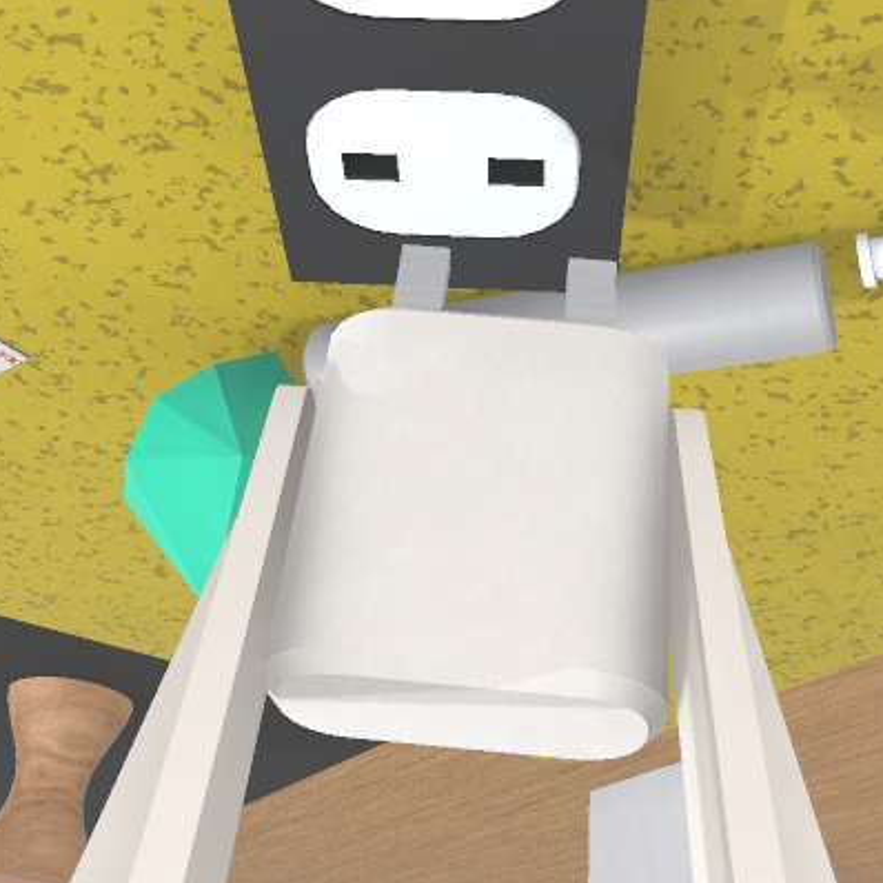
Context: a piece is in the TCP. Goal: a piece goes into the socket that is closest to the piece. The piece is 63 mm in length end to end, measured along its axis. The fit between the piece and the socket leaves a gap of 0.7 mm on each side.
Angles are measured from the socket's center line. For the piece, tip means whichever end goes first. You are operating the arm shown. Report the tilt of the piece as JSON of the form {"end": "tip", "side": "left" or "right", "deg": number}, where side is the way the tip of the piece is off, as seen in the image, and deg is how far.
{"end": "tip", "side": "right", "deg": 2}
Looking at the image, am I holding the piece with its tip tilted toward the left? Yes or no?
No
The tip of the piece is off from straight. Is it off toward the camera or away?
away
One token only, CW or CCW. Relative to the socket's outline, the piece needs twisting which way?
CCW
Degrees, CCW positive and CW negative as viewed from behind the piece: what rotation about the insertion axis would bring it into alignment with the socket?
2°
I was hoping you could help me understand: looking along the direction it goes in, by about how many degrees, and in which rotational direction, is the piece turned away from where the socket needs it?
2° clockwise
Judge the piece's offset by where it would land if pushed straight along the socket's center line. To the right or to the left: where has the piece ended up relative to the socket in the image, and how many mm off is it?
To the right, 10.4 mm
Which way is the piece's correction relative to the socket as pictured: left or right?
Left
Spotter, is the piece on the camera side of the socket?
Yes
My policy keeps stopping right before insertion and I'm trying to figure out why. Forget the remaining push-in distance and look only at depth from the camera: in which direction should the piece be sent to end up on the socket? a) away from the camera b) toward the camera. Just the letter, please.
a
